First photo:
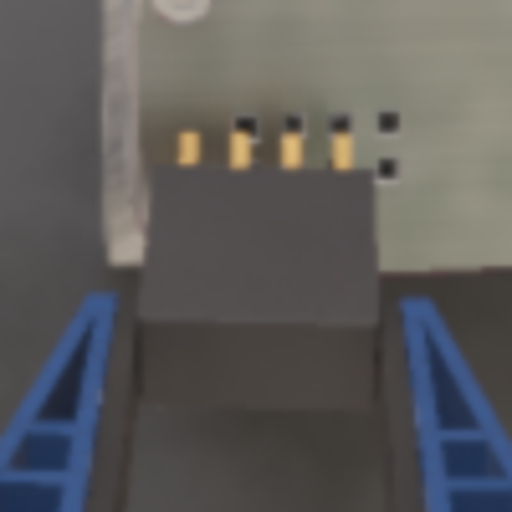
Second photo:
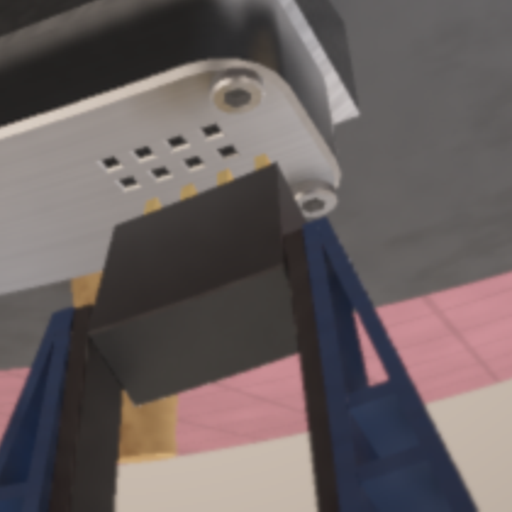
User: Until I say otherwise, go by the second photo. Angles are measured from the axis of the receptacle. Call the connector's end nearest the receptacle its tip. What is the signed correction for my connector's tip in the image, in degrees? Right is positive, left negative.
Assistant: -3°

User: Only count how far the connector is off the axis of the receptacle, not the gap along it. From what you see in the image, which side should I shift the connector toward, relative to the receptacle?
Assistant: The left

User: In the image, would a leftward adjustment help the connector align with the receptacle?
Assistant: Yes

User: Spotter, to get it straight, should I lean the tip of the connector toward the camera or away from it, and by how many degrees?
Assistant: Toward the camera, 26°

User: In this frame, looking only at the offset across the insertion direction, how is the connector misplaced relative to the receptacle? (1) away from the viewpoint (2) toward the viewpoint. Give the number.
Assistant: 2
